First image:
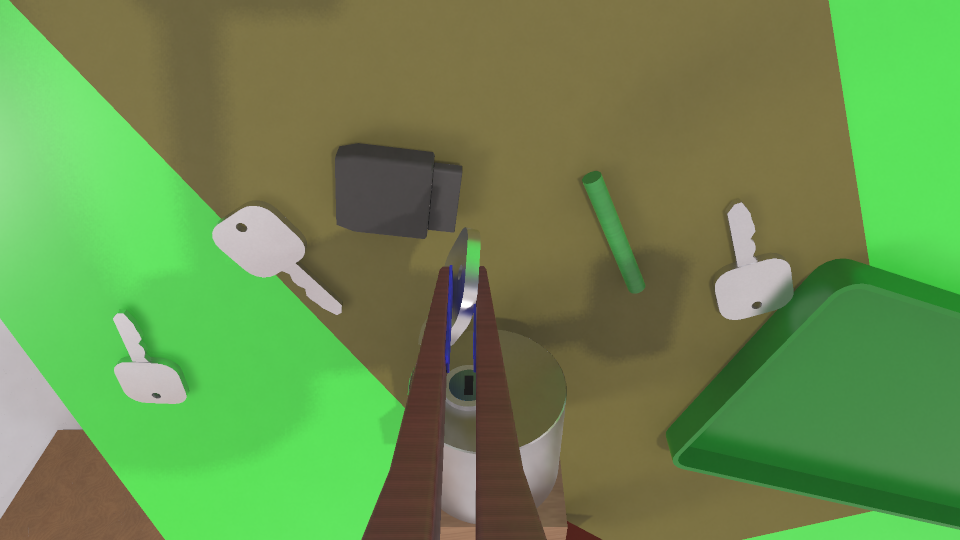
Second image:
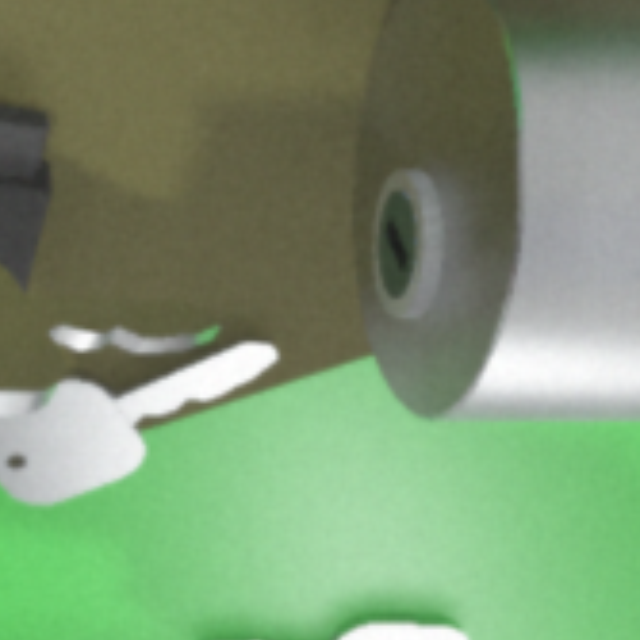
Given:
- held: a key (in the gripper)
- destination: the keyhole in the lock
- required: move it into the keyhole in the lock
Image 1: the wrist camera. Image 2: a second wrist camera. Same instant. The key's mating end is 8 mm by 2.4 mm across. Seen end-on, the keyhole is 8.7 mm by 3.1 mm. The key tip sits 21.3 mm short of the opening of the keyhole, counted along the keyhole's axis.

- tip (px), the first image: (422, 341)
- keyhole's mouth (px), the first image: (468, 385)
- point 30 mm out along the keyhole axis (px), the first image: (466, 323)
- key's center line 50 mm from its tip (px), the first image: (465, 275)
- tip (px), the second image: (211, 326)
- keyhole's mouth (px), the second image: (396, 244)
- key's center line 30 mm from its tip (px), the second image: (24, 324)
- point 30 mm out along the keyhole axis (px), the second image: (160, 242)
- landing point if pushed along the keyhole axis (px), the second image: (370, 327)
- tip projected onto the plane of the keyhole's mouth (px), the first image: (426, 383)
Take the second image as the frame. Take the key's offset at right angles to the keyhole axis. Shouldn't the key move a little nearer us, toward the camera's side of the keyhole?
Yes
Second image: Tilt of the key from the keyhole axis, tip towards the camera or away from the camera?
away
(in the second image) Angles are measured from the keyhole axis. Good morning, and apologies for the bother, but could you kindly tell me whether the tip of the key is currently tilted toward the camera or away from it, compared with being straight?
Away
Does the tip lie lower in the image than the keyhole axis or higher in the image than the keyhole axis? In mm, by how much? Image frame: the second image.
lower, 10.9 mm
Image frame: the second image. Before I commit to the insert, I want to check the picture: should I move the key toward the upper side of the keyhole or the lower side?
Move it toward the upper side in the picture.
